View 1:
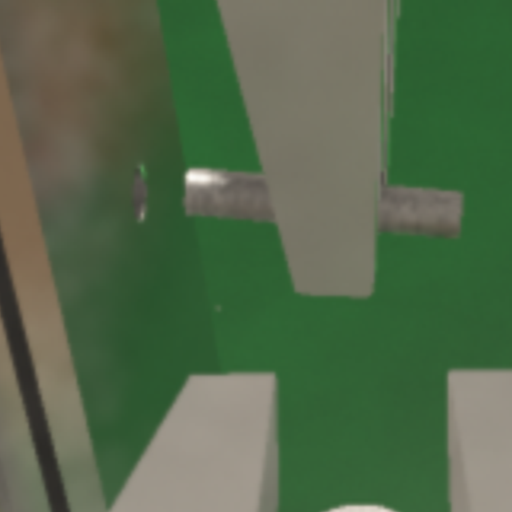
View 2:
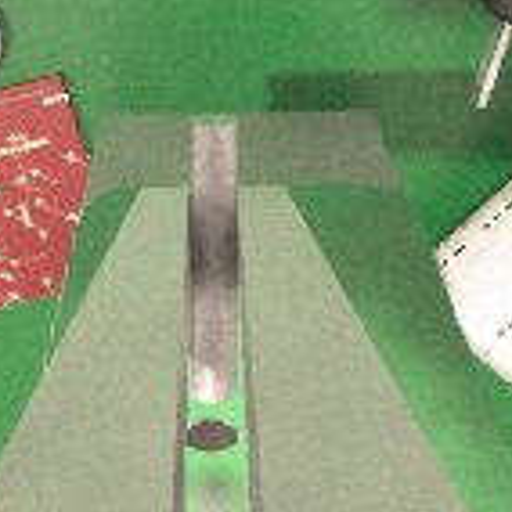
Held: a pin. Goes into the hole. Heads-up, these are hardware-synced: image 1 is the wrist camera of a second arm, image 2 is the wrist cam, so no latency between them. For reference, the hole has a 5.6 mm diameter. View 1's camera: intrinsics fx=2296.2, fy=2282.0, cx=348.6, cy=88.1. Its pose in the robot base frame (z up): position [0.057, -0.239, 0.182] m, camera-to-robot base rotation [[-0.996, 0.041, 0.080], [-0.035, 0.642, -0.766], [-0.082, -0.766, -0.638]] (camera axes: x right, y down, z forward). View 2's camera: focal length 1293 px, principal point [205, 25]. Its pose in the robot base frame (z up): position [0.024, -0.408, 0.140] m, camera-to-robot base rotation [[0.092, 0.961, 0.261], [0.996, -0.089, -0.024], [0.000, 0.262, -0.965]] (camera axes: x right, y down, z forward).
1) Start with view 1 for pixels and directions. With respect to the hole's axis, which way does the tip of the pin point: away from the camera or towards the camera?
Towards
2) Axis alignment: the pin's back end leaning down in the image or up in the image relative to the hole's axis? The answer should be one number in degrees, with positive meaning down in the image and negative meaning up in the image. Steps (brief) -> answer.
Tip at [188, 190]
20 mm back along its center line: [381, 208]
If it were straight, that would be at [381, 193]
The difference has a component of 14.6 px down in the image
At about 9.76 px/mm, that's 14.6 / 9.76 = 1.5 mm
Its back end leans asin(1.5 / 20) = 4° that way, so its tip points up in the image
=> +4
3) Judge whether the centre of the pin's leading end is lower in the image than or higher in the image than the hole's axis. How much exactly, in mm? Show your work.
Tip at [188, 190], hole at [139, 193]
Gap along the axis ≈ 5.3 mm
Pushed straight in, it lands at [138, 190]
Its miss has a component of 2.9 px up in the image
Scale that way ≈ 9.62 px/mm
Offset = 2.9 / 9.62 = 0.3 mm
=> Higher, 0.3 mm
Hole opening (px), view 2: [210, 434]
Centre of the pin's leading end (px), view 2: [213, 391]
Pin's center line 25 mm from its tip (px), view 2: [213, 150]
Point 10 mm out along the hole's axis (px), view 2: [209, 346]
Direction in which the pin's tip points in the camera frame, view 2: [0.00, 0.98, 0.18]
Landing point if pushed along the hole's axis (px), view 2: [214, 438]
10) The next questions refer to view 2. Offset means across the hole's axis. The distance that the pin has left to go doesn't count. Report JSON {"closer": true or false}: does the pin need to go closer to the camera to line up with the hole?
{"closer": false}
